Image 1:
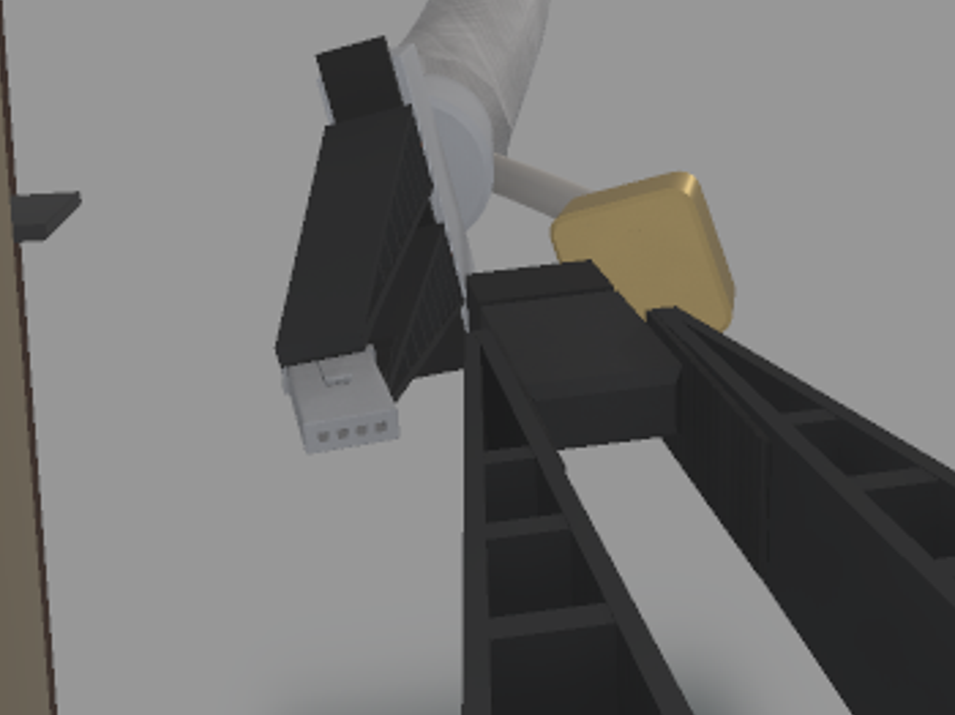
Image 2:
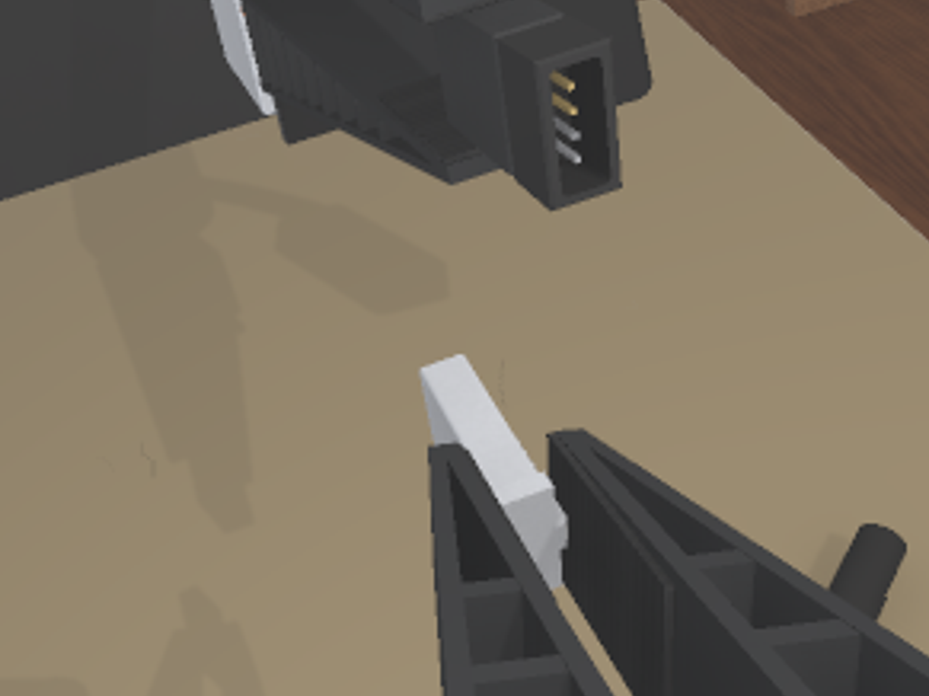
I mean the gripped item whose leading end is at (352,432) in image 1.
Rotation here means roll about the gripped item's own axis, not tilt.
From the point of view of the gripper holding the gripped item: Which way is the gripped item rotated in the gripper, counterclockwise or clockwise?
Counterclockwise
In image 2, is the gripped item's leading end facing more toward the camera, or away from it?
Away
